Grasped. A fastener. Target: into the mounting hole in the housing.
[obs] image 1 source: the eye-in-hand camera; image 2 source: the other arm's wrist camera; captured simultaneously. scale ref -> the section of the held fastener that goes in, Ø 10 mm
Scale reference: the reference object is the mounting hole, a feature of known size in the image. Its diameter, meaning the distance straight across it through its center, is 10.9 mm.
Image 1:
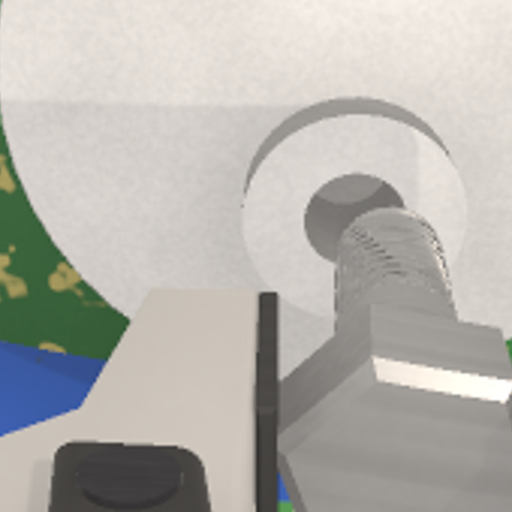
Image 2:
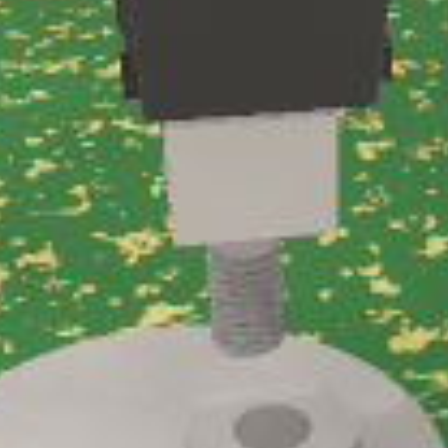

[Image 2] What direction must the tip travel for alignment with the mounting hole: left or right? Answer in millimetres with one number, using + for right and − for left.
+3
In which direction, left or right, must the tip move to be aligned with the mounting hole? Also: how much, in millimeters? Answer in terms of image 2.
right, 3 mm
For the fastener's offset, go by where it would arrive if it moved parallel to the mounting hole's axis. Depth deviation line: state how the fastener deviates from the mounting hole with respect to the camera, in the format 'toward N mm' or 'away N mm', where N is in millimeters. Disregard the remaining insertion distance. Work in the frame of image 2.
away 2 mm
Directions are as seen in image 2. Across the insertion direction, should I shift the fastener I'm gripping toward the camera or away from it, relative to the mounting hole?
I should shift it toward the camera.
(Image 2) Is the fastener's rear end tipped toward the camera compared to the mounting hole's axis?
yes
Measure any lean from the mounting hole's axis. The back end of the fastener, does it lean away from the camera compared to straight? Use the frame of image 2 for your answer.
No
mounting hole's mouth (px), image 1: [355, 221]
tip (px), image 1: [388, 253]
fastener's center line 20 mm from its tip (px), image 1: [399, 356]
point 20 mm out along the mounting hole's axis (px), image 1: [370, 302]
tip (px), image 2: [248, 336]
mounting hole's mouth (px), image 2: [272, 428]
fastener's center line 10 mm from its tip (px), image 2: [245, 275]
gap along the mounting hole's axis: 14 mm
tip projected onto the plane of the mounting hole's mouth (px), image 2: [253, 420]
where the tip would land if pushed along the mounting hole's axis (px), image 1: [375, 200]
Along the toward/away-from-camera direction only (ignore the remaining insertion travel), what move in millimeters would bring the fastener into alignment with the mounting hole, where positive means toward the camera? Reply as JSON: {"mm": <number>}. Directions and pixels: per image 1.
{"mm": -2}
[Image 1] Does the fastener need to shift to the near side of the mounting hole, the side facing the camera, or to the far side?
far
